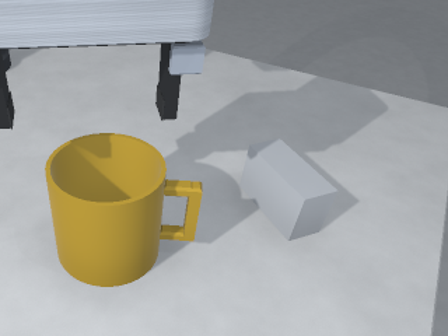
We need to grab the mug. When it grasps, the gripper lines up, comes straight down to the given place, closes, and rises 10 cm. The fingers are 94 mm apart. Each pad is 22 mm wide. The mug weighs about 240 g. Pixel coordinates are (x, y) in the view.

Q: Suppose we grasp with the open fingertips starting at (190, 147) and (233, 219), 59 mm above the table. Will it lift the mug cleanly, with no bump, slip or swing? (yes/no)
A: no
